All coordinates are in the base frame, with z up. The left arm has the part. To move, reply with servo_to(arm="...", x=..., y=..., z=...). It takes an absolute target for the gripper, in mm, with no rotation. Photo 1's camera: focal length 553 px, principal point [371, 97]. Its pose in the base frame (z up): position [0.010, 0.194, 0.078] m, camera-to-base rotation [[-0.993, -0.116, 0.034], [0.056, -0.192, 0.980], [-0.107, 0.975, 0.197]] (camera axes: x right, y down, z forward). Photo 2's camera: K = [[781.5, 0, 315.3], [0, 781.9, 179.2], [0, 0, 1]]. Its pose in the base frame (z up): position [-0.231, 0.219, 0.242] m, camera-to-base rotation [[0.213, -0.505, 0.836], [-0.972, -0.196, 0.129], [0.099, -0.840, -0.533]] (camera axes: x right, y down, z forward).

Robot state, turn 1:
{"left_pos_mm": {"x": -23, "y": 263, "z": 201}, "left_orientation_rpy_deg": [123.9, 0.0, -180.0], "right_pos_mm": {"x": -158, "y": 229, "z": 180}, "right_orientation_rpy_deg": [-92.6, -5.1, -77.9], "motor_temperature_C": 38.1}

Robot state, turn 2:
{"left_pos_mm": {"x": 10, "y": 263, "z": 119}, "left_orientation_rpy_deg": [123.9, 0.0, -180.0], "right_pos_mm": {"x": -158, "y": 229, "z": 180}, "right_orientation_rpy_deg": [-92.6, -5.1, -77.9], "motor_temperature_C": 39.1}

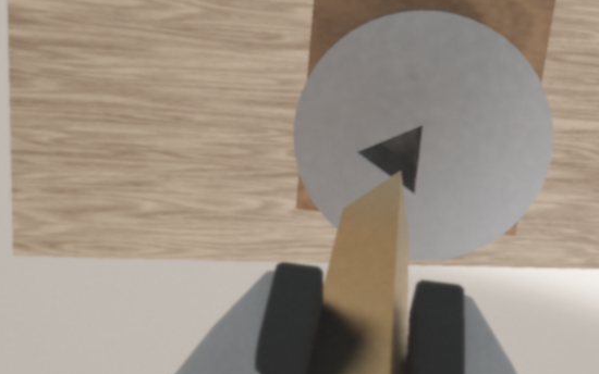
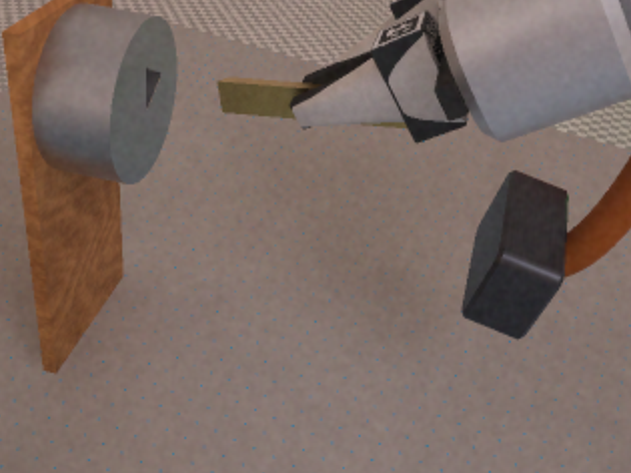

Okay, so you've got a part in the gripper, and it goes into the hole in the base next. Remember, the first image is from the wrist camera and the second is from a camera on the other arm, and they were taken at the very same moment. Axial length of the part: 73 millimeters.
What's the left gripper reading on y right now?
263
